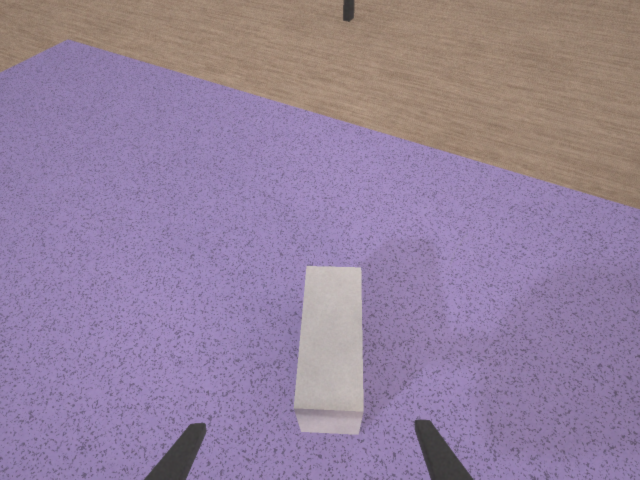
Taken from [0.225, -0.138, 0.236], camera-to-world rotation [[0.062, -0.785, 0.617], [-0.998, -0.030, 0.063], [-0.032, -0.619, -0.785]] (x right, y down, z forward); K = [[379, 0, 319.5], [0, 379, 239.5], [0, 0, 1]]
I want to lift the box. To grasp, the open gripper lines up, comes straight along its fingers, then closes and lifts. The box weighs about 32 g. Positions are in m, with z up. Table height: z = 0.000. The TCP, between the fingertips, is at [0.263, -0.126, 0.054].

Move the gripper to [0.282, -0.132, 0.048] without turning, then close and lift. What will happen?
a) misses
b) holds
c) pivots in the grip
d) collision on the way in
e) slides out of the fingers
b
